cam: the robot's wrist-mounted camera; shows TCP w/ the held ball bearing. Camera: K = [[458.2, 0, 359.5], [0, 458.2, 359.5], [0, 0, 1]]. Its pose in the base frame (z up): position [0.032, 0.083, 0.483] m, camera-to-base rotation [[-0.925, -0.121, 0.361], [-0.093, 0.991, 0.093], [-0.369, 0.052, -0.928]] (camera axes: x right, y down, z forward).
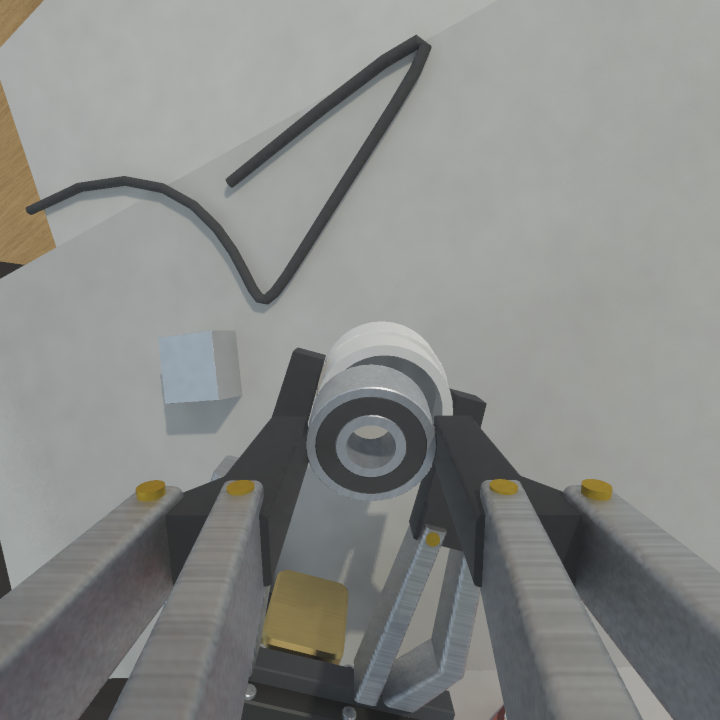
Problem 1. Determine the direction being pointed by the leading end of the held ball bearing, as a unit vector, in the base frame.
[0.37, -0.27, -0.89]
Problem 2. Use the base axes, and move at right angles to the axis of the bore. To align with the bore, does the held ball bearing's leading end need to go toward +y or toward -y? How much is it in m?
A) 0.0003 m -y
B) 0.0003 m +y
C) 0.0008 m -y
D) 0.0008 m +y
C
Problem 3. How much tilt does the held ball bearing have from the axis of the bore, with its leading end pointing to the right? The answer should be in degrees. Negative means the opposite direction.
0
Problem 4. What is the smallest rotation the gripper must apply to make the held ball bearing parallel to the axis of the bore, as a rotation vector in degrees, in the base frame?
[7, 1, 3]
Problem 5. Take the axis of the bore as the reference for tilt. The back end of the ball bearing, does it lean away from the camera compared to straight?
Yes
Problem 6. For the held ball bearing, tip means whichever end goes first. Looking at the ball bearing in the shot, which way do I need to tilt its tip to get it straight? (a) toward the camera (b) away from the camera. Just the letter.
b
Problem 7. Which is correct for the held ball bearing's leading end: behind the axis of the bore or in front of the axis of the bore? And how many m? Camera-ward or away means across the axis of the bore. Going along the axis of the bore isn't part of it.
0.0002 m behind
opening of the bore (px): [384, 412]
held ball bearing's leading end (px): [370, 419]
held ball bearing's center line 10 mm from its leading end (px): [370, 437]
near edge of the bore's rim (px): [381, 355]
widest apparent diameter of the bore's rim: 117 px
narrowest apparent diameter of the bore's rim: 110 px
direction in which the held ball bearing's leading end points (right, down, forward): [0.01, -0.35, 0.93]
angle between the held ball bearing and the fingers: 9 degrees
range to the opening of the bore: 13.5 cm
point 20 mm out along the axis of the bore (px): [386, 439]
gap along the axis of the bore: 0.0048 m
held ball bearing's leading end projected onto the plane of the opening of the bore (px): [370, 413]
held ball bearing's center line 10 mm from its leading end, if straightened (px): [370, 433]
